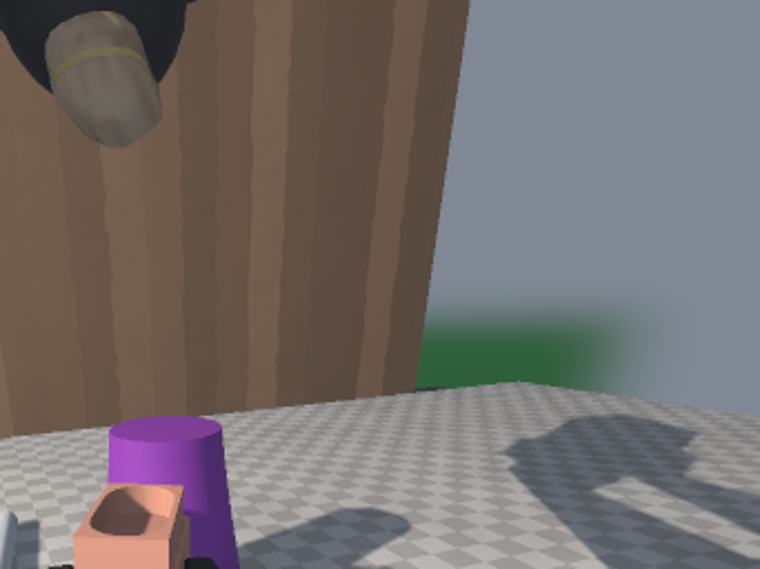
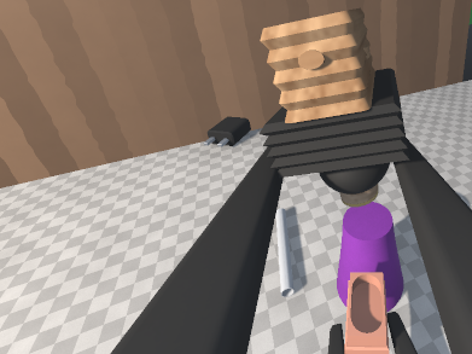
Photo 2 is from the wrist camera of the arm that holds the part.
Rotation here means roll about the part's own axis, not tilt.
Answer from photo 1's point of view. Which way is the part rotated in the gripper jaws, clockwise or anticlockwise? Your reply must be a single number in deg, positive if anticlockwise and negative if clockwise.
9

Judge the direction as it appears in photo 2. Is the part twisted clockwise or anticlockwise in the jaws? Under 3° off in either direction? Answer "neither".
clockwise

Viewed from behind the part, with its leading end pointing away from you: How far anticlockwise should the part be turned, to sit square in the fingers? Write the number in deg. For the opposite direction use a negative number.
9
